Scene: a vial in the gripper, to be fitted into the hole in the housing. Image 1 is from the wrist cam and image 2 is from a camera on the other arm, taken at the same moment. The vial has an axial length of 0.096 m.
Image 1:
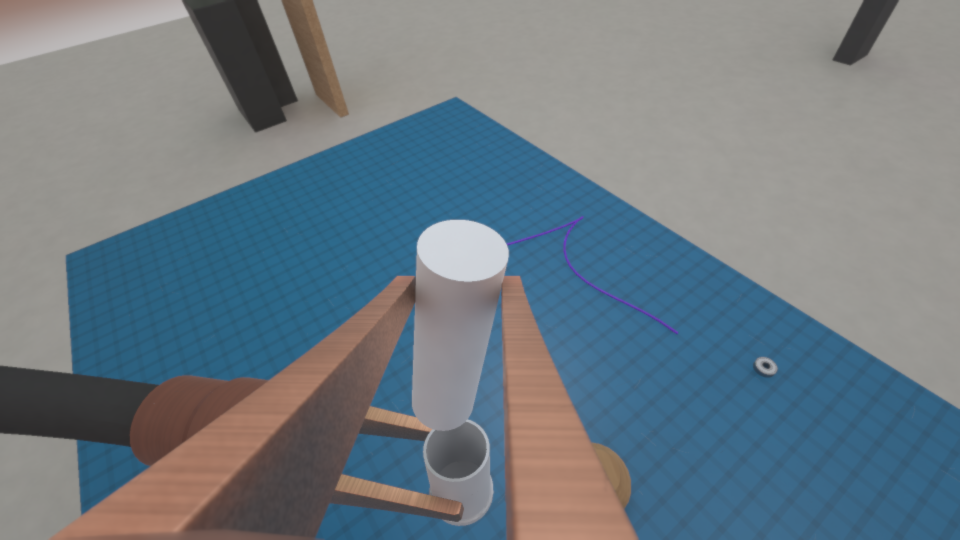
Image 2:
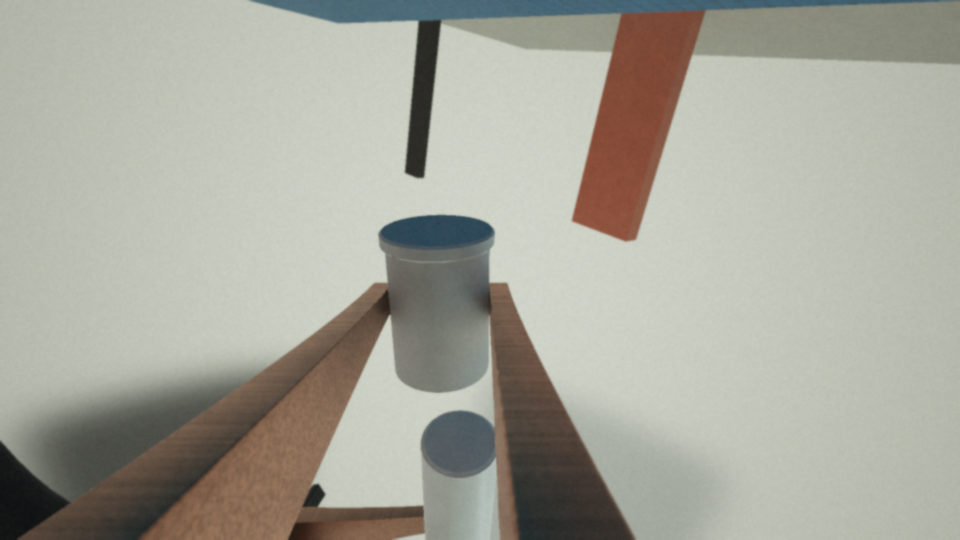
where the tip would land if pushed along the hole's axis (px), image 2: x=458, y=374
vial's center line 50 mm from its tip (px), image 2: x=458, y=515
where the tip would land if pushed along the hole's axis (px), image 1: x=447, y=434

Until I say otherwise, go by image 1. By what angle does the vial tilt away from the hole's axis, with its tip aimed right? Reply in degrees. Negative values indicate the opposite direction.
-8

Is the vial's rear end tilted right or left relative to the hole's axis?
right

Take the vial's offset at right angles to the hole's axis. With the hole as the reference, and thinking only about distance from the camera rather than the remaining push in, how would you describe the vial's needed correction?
Closer to the camera

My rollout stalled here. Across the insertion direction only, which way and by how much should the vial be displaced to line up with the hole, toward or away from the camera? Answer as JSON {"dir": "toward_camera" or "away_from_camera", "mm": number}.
{"dir": "toward_camera", "mm": 8.2}
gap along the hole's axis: 28.2 mm
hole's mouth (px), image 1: x=456, y=448
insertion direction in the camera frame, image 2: [0.00, -0.93, -0.37]
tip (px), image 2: x=460, y=439
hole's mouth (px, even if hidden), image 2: x=442, y=363
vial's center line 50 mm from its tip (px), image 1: x=451, y=337
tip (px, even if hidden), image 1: x=442, y=402

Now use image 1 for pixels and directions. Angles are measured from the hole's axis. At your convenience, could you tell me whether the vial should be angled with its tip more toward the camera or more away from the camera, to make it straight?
Toward
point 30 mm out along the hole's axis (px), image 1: x=452, y=414
